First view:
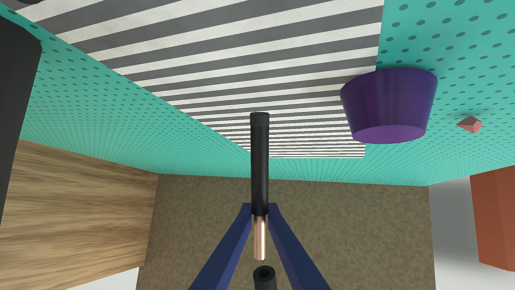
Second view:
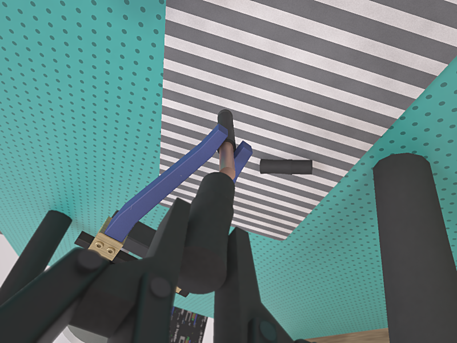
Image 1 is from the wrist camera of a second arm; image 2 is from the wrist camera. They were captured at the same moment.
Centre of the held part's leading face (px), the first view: (264, 273)
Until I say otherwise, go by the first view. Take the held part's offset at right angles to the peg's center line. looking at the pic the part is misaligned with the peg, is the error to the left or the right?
to the right
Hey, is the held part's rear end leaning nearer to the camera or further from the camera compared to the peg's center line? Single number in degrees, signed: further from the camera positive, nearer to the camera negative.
-0.3
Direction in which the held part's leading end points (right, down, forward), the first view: [-0.12, -0.96, -0.27]
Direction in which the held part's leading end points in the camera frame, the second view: [0.09, -0.40, 0.91]
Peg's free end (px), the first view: (259, 256)
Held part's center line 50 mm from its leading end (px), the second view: (199, 258)
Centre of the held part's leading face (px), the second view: (217, 187)
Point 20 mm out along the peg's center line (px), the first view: (259, 279)
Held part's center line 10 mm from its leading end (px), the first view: (265, 284)
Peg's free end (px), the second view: (227, 174)
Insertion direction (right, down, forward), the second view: [-0.01, -0.46, 0.89]
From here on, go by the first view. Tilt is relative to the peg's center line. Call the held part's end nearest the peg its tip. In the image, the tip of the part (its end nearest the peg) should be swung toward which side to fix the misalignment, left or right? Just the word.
right
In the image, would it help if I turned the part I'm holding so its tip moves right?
Yes
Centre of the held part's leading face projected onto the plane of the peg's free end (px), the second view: (217, 176)
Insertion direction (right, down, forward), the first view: [0.00, -0.96, -0.27]
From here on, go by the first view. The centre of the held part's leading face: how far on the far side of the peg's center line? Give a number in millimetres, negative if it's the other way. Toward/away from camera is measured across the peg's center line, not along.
-3.6
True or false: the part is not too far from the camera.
True
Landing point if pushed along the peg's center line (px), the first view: (264, 259)
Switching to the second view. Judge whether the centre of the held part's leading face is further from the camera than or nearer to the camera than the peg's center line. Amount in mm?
Further, 1.2 mm
